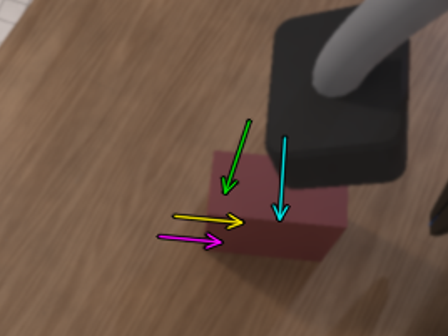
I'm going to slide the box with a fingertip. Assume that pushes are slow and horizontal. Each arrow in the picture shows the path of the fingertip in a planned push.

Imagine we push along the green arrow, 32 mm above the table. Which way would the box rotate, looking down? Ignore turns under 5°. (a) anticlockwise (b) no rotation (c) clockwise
a
